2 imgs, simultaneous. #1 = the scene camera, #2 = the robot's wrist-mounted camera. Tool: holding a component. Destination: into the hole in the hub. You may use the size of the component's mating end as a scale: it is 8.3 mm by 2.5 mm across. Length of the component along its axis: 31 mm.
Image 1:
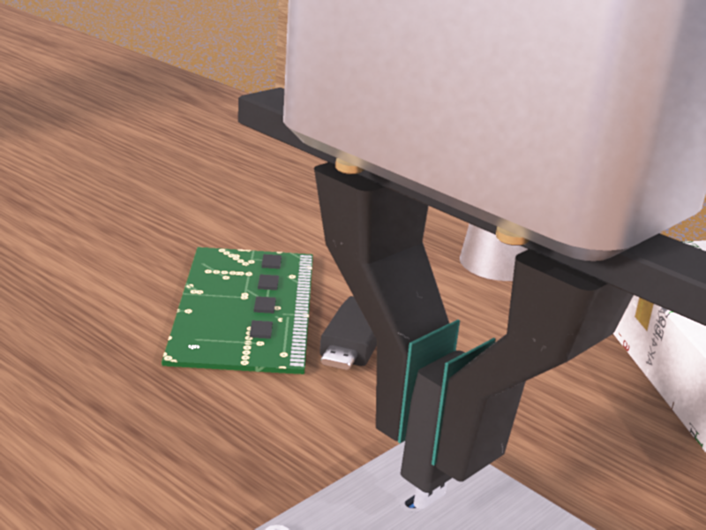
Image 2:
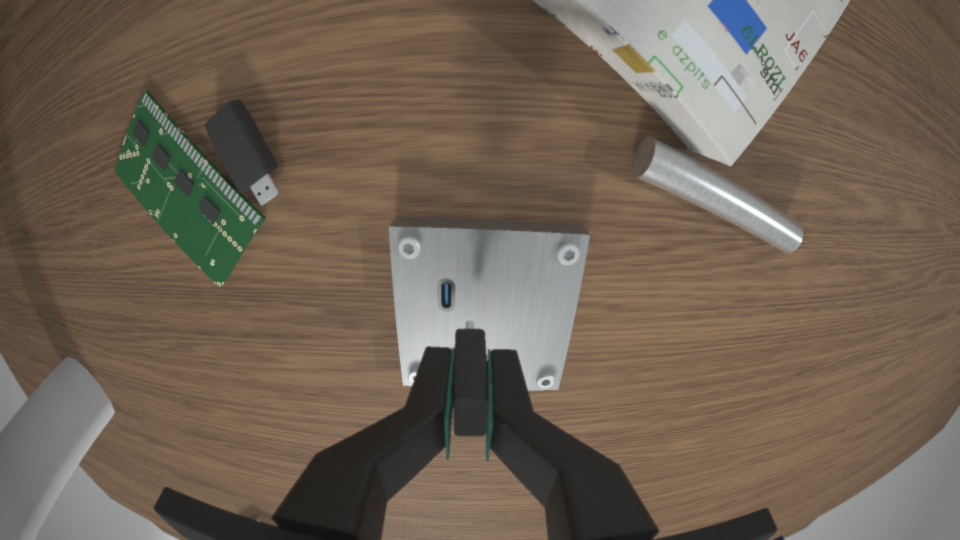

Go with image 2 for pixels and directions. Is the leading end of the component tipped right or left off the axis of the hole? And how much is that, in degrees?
left, 2 degrees
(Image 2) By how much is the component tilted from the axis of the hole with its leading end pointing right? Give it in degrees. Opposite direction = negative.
-2
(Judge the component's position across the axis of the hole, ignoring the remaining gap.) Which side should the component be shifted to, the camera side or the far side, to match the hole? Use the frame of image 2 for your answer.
The camera side, 6.2 mm.
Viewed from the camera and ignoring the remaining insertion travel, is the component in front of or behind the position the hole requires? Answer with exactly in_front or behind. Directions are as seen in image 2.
behind
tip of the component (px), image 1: [429, 499]
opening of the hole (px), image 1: [420, 497]
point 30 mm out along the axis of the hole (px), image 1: [436, 378]
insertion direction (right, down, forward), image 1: [-0.07, 0.89, 0.45]
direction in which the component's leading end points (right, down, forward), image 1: [-0.10, 0.88, 0.47]
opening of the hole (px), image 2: [446, 295]
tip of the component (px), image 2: [469, 332]
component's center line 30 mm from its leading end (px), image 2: [470, 414]
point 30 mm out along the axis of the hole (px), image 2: [435, 365]
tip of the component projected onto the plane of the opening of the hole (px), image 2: [470, 315]
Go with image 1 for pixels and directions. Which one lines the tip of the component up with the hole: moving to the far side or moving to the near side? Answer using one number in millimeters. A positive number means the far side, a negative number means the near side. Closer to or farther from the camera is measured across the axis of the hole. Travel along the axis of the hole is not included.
9.6
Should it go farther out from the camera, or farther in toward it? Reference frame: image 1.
Farther out from the camera, 9.6 mm.
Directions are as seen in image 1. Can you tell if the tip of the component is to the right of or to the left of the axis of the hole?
right
